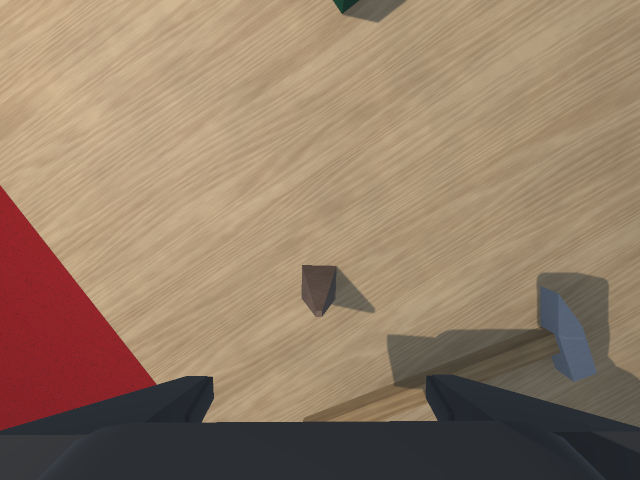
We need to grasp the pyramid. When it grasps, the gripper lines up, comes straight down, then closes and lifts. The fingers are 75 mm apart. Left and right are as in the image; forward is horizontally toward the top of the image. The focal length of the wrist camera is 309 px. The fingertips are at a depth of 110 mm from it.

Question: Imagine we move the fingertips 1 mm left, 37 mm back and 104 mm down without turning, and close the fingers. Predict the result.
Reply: The fingers miss it, and close on air.
